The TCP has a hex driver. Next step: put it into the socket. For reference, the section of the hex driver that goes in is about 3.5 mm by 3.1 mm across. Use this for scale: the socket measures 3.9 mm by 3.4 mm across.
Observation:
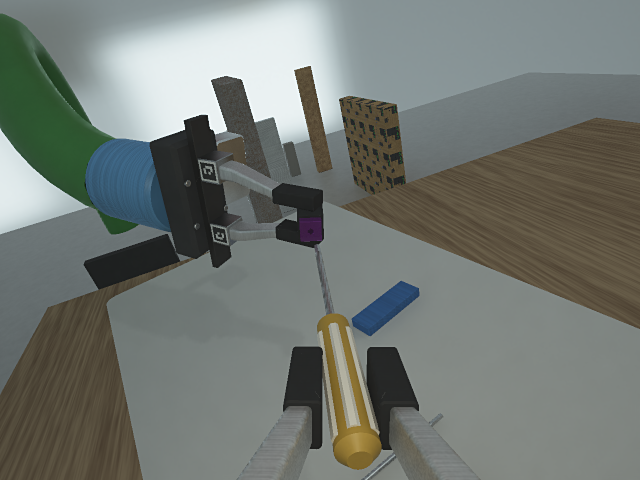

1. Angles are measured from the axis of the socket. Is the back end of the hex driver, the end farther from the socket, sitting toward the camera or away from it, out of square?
Toward the camera
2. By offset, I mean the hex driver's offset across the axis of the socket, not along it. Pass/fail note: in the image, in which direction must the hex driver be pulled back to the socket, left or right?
Left
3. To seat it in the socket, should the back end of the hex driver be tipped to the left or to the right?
left
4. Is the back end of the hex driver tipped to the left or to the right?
right
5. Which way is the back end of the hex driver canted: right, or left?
It's canted right.
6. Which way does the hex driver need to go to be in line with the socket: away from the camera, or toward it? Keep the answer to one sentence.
It needs to go away from the camera.
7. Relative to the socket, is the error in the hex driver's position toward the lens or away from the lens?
Toward the lens
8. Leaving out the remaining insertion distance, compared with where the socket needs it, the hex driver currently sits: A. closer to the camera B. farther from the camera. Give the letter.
A
